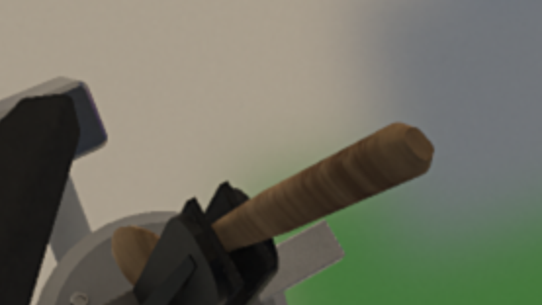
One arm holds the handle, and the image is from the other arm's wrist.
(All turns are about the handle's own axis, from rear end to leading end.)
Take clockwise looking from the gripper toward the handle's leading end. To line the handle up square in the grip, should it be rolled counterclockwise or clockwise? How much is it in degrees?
17° counterclockwise
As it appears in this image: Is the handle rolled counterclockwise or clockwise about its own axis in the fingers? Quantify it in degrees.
17° counterclockwise
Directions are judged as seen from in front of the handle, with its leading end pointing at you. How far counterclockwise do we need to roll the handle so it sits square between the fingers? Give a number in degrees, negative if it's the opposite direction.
-17
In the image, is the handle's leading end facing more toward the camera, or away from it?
Toward
